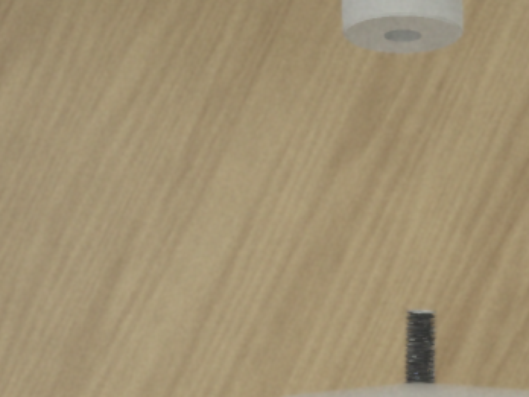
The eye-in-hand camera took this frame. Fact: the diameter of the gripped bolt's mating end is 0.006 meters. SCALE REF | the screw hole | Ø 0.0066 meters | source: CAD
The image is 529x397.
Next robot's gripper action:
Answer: Move the gripped bolt 2.6 mm to the left and 2.1 mm further from the camera. Then guide it straight in.
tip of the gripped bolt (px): (421, 309)
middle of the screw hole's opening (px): (402, 35)
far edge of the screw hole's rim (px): (403, 41)
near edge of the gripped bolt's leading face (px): (421, 310)
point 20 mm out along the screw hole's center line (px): (404, 154)
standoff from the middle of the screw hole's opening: 46.8 mm
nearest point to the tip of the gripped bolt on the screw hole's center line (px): (406, 308)
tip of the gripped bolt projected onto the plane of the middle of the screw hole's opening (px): (417, 31)
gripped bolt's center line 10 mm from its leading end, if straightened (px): (422, 366)
